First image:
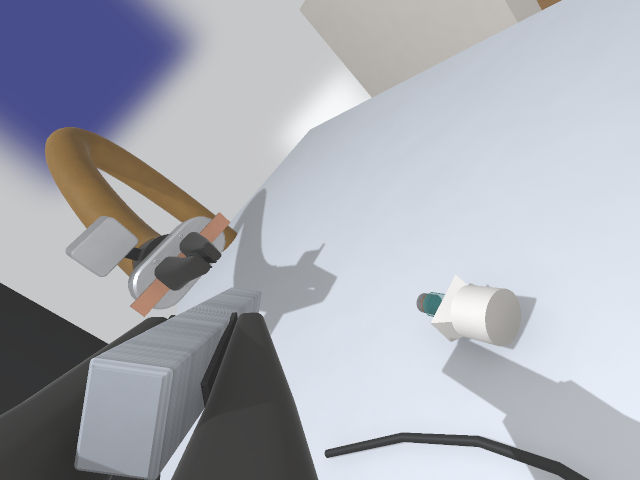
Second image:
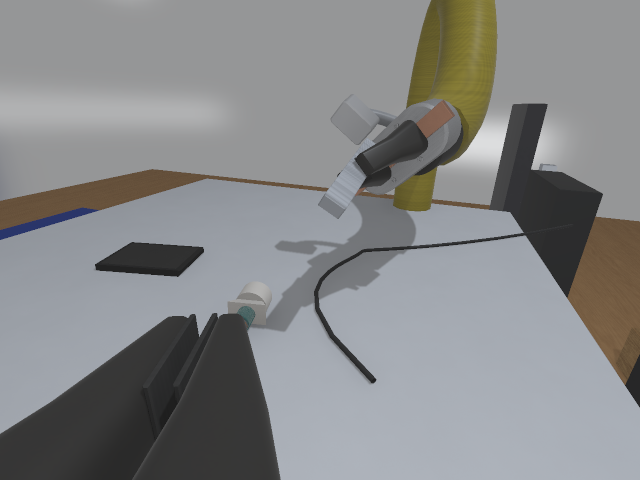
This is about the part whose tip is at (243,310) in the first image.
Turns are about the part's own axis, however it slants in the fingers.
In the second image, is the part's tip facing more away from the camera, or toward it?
toward

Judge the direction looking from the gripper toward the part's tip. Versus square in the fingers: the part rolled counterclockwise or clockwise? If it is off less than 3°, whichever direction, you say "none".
clockwise
